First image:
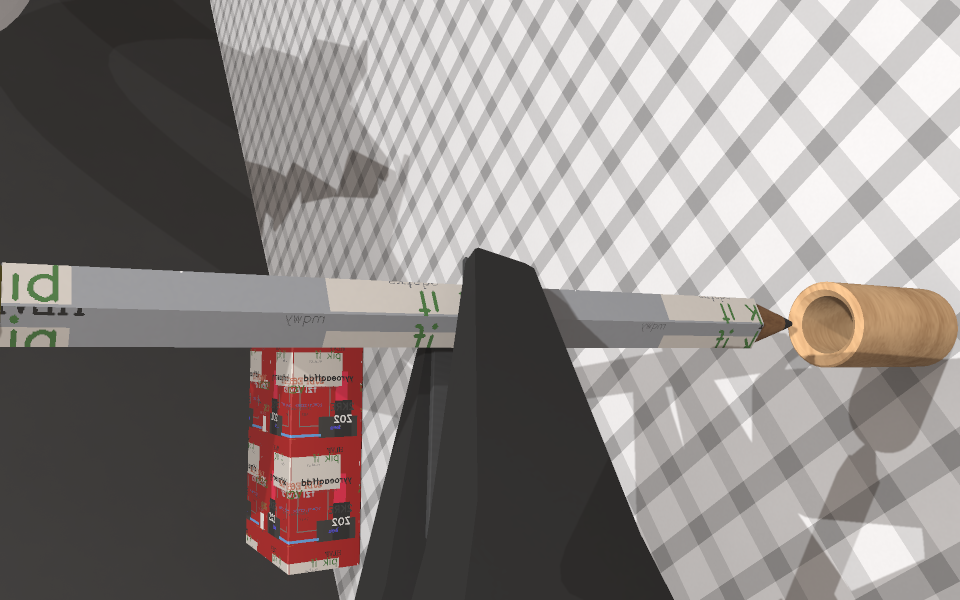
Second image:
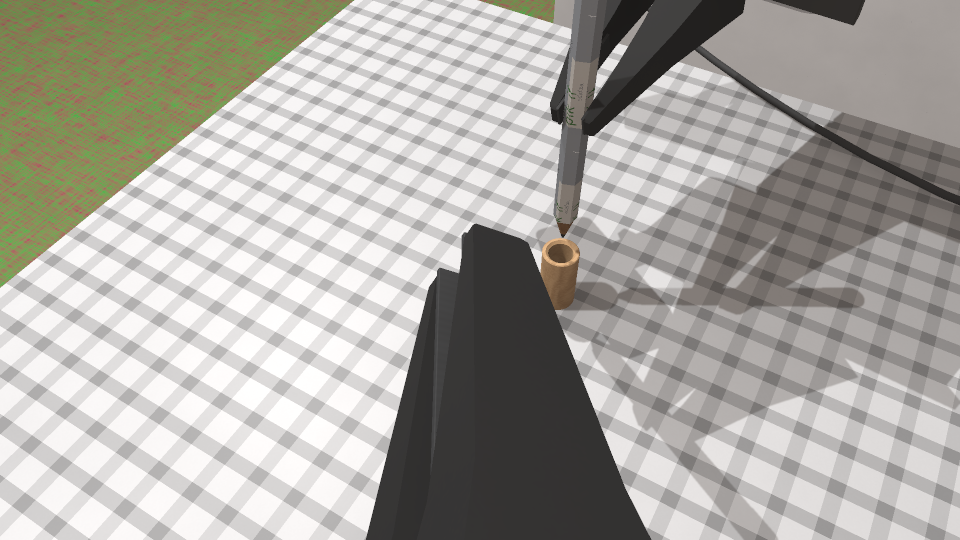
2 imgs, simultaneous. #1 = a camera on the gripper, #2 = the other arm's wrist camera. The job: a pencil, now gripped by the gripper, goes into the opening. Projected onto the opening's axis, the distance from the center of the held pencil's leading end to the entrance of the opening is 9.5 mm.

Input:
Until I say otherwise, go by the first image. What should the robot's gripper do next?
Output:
It's lined up and straight, so guide it straight in.
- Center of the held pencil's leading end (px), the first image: [790, 323]
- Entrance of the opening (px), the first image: [822, 324]
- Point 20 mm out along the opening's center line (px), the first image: [750, 322]
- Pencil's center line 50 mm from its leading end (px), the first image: [571, 318]
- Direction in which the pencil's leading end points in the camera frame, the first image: [0.86, 0.03, 0.52]
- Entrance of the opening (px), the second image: [561, 251]
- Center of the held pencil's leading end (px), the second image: [562, 236]
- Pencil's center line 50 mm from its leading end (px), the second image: [573, 146]
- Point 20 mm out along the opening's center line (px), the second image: [564, 219]
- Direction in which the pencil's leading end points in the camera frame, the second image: [0.01, 0.63, 0.78]
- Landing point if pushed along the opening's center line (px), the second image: [561, 251]
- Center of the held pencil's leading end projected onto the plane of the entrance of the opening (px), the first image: [823, 324]
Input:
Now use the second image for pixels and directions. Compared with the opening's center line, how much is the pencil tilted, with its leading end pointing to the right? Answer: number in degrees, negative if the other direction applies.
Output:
0
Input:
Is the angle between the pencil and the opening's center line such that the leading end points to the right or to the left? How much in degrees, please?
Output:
0°
